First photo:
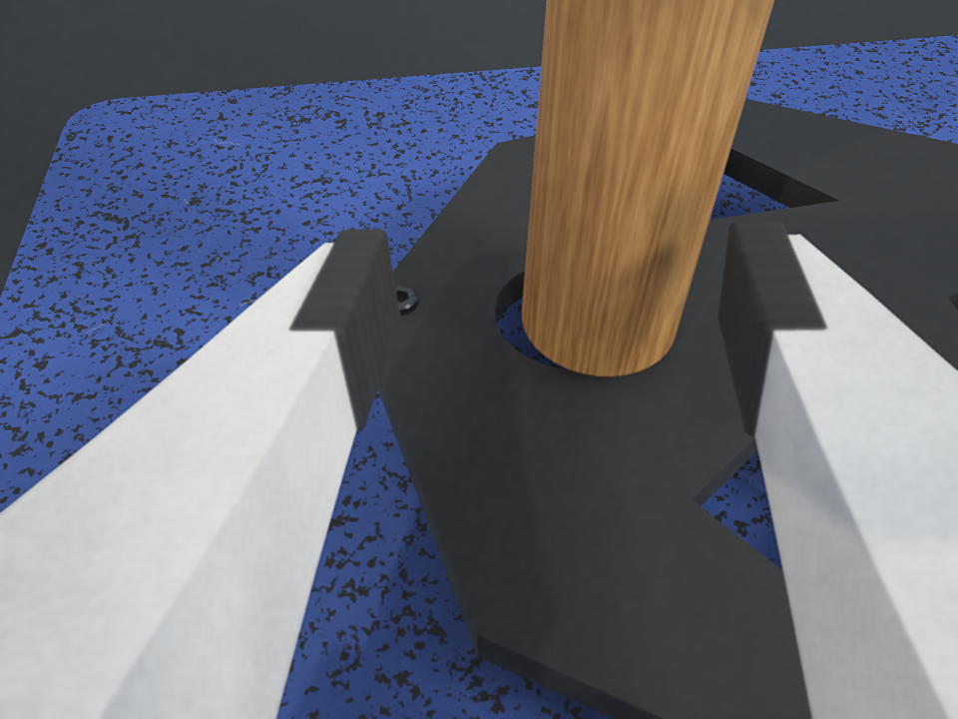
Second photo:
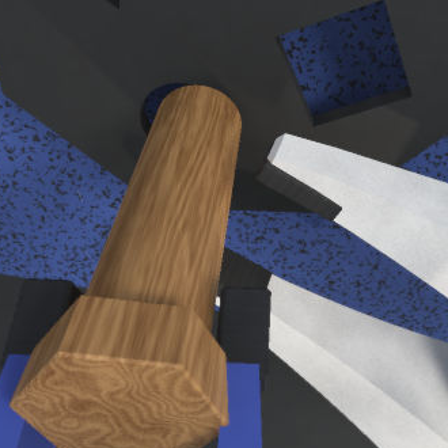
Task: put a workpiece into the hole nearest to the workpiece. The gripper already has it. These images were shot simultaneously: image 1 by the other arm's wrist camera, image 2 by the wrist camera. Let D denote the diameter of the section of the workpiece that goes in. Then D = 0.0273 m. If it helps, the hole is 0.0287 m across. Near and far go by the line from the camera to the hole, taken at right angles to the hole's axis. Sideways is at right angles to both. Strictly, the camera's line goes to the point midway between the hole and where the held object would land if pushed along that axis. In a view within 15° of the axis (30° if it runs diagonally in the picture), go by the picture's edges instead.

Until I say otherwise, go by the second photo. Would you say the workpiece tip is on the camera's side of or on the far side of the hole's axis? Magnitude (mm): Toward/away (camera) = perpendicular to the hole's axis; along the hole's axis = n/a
Camera's side, 3.9 mm
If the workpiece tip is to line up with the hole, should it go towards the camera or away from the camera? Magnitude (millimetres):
Away, 3.9 mm
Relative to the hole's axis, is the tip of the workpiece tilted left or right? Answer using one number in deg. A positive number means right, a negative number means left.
-1
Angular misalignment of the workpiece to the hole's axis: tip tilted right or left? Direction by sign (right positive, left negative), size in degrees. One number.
-1
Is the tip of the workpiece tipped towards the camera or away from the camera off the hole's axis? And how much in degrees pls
Away, 1°
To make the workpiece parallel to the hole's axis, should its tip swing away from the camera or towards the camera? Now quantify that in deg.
Towards, 1°
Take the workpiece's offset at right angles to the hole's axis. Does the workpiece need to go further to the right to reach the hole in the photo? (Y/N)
N
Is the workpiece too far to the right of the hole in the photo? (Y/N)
Y
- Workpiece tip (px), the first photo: (598, 317)
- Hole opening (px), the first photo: (571, 312)
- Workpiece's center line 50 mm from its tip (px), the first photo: (648, 46)
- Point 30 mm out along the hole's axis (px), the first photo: (589, 174)
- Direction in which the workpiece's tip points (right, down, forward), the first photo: [-0.02, 0.66, 0.75]
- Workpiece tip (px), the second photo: (199, 122)
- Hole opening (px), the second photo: (183, 121)
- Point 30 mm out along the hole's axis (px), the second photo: (164, 175)
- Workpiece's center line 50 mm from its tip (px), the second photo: (172, 225)
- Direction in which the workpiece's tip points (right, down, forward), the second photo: [0.01, -0.58, 0.82]
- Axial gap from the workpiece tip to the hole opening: 3.5 mm
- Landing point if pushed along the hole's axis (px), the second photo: (201, 117)
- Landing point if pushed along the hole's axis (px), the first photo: (596, 331)
